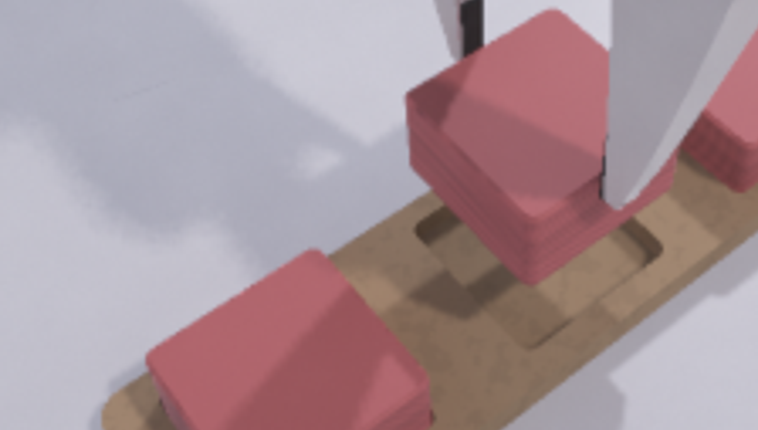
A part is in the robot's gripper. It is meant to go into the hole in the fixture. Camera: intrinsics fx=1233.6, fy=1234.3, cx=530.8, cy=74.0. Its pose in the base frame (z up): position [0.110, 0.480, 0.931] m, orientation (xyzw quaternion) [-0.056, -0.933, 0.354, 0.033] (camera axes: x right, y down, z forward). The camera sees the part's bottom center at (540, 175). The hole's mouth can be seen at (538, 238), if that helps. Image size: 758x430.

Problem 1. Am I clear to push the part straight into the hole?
Yes. It's lined up and straight, so push it straight in.

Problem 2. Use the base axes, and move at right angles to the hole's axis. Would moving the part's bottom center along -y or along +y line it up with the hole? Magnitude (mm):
-y, 0.1 mm

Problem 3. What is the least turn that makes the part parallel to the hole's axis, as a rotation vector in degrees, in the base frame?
[0, 0, 0]

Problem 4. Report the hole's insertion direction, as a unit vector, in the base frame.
[0.00, 0.00, -1.00]

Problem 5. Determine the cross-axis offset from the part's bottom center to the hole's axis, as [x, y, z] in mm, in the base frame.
[-0.2, -0.1, 0.0]

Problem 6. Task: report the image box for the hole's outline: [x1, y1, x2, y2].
[408, 137, 669, 355]

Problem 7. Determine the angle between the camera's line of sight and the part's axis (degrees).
37 degrees

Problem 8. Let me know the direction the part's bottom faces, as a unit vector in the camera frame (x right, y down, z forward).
[-0.02, 0.66, 0.75]

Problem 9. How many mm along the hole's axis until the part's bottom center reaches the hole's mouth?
24.6 mm

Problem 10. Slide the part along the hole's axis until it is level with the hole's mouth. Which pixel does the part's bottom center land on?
(537, 239)

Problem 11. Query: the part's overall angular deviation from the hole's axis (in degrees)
0 degrees
